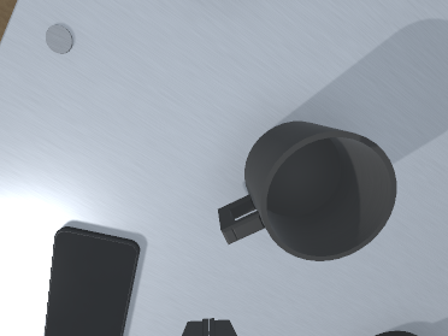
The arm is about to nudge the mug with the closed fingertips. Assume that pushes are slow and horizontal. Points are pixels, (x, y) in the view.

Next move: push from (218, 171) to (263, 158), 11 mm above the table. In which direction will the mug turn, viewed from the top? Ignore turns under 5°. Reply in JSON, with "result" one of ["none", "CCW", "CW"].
{"result": "CW"}
